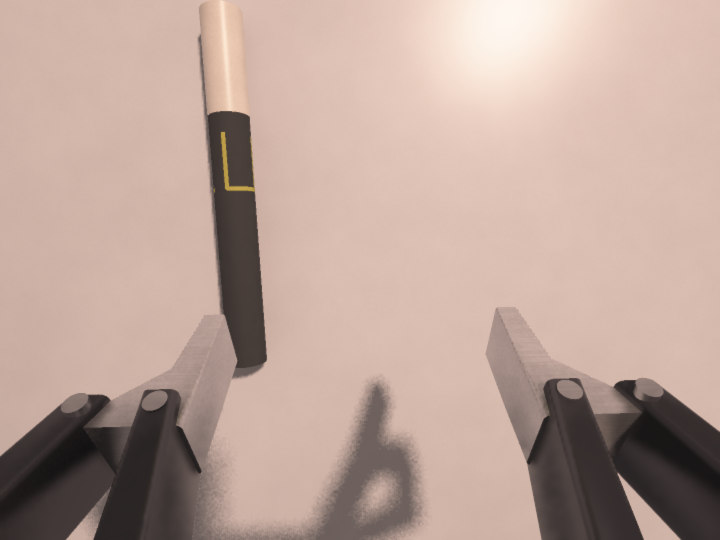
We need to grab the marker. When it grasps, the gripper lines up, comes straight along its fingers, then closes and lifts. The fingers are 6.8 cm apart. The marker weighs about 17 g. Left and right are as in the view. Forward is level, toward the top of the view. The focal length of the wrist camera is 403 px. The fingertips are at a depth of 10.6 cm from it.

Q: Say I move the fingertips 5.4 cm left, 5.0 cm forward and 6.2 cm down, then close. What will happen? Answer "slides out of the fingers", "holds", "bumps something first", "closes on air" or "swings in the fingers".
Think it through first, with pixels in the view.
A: Open fingertips: (143, 178) and (311, 174)
Their height above the table: 0.8 cm
Way in: clear.
The fingers overlap it by 1.4 cm from their tips.
Width at the pads: 1.5 cm
Once gripped, the pads press on it head-on.
Weight: about 17 g
Center of mass: (234, 192)
The pads can hold that.
Answer: holds

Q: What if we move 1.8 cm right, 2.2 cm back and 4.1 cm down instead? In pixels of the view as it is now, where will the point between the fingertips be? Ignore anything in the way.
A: (409, 367)

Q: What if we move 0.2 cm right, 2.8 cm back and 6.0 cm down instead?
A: (365, 366)

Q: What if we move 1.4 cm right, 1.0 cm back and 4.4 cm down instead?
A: (396, 333)

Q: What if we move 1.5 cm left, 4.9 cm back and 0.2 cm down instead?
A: (305, 507)

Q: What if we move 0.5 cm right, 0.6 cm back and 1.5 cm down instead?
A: (378, 344)

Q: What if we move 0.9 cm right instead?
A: (394, 335)

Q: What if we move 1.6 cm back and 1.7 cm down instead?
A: (360, 374)
